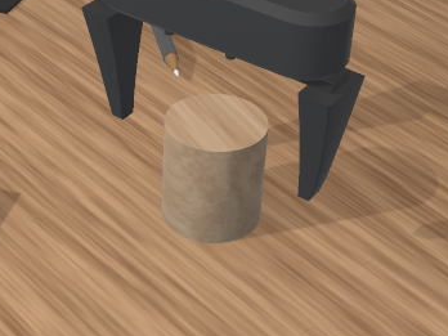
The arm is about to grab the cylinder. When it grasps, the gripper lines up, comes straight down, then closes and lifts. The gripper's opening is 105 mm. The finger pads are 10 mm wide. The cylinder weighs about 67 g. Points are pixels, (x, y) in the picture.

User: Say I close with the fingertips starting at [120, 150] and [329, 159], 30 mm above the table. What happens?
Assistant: It's held firmly, and lifts cleanly.
